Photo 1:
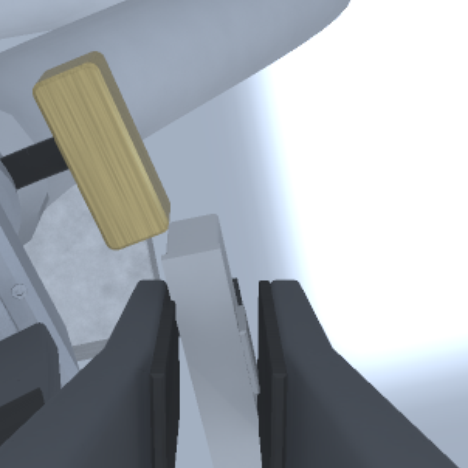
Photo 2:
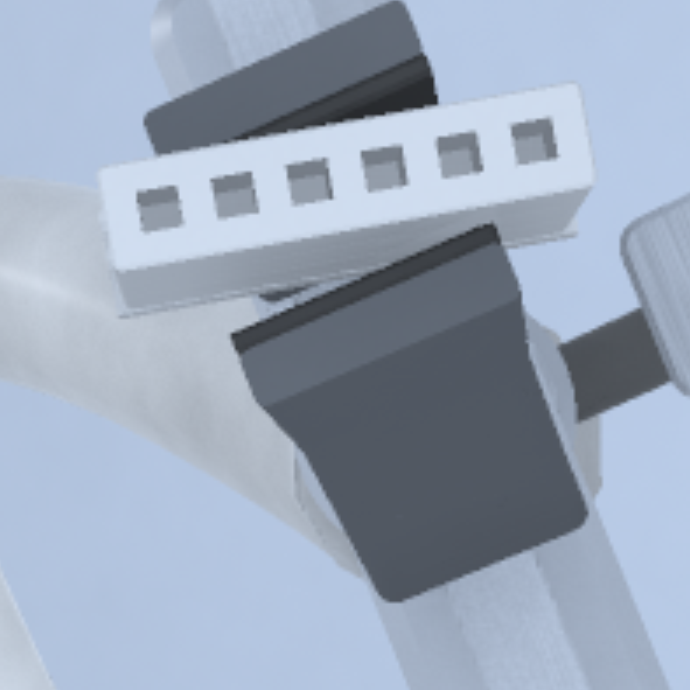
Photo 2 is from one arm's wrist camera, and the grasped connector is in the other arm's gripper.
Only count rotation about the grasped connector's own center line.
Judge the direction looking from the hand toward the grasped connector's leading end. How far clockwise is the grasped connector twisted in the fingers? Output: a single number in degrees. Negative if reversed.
-12

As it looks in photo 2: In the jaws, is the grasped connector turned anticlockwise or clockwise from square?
clockwise

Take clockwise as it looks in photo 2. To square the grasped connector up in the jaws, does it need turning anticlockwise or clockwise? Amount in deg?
anticlockwise, 12 deg
